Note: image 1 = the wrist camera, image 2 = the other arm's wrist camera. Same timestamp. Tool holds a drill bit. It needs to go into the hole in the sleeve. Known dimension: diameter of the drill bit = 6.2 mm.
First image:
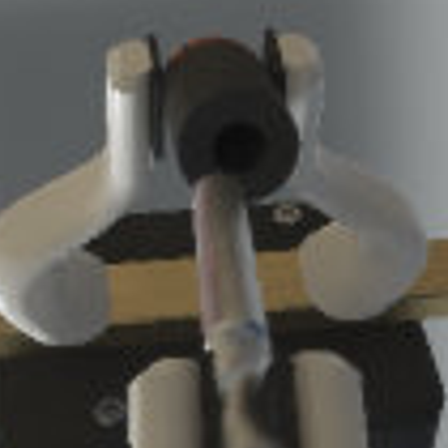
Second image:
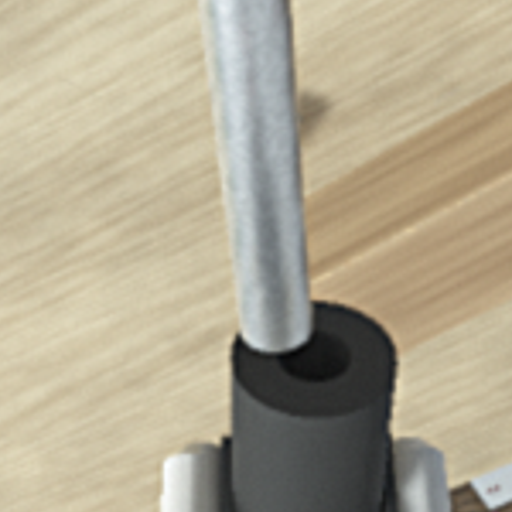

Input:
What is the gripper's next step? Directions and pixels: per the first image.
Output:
Tilt the drill bit's back end 5 degrees right, pivoting on its leading end. Shift the drill bit 4.6 mm right and 2.1 mm to the near side. Then guide it straight in.
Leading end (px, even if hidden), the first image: (217, 195)
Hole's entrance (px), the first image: (239, 148)
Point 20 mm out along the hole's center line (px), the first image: (266, 211)
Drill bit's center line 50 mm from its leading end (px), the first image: (248, 426)
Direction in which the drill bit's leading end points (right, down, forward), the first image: [-0.10, -0.38, 0.92]
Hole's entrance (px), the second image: (314, 355)
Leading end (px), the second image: (277, 331)
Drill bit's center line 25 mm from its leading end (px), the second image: (251, 69)
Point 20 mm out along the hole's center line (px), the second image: (323, 174)
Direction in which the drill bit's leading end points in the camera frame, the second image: [0.03, 0.76, 0.65]
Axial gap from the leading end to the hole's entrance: 6.3 mm
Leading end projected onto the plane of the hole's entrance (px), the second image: (276, 383)
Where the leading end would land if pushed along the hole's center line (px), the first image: (210, 175)

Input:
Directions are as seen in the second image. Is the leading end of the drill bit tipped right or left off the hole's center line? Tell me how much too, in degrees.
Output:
Right, 5 degrees
